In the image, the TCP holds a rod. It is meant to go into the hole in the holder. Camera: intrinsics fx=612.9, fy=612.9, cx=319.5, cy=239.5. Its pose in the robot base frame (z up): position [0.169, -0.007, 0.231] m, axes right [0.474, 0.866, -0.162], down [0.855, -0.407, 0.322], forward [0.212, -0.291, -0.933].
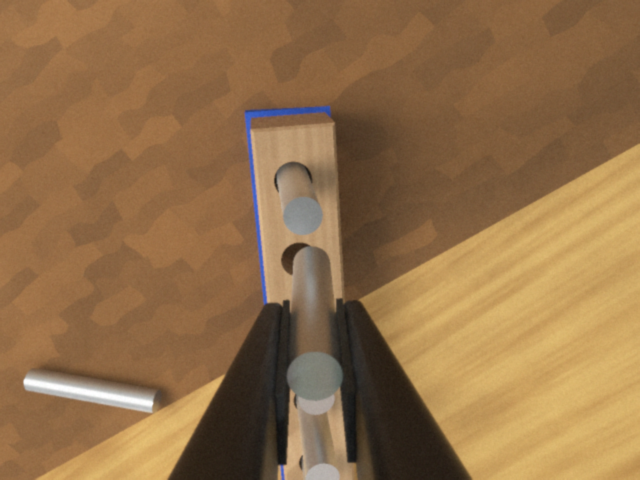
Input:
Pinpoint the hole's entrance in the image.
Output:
(299, 259)
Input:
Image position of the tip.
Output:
(311, 263)
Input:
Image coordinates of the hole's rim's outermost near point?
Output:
(295, 242)
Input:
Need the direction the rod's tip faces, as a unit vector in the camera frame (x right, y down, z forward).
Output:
[-0.02, -0.31, 0.95]
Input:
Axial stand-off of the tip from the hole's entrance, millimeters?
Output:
35.9 mm
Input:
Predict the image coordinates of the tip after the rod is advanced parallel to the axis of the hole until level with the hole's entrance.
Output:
(302, 227)
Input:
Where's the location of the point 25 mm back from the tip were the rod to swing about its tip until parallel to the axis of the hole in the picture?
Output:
(320, 298)
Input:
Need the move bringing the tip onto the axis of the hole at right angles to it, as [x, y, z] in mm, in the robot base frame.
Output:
[9.8, -6.6, 0.5]
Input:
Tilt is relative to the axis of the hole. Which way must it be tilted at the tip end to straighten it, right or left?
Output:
left
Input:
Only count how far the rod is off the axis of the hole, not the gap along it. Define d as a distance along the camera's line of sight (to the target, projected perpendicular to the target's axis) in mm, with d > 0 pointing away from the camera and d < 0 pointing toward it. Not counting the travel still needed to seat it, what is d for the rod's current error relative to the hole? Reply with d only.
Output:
-11.3
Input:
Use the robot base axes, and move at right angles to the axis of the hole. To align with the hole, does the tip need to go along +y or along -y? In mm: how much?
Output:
6.6 mm -y
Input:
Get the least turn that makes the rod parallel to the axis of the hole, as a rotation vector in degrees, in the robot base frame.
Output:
[-4, 2, 0]
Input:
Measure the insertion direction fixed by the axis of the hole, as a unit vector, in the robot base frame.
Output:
[-0.11, -0.24, -0.97]
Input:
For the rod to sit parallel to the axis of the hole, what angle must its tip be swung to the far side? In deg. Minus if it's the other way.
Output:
-1
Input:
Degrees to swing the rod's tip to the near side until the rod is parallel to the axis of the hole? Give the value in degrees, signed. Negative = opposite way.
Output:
1
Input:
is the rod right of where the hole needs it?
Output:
yes
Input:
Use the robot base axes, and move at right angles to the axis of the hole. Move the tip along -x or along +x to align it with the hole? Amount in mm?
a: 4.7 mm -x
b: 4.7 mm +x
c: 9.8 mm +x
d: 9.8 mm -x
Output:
c
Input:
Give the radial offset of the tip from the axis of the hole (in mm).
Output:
11.8
